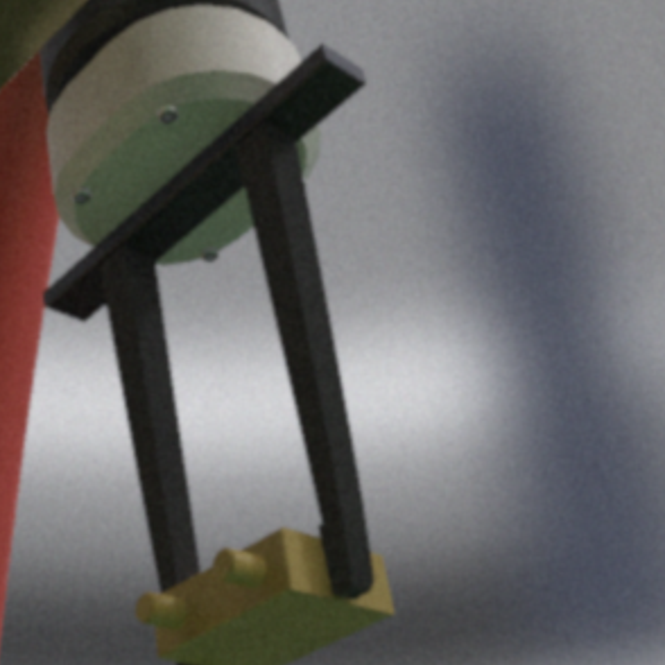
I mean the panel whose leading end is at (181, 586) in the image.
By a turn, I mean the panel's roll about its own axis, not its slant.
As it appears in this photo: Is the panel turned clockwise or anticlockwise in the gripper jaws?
Clockwise

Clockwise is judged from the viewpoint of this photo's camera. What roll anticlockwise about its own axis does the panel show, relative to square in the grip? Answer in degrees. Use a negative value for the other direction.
-3
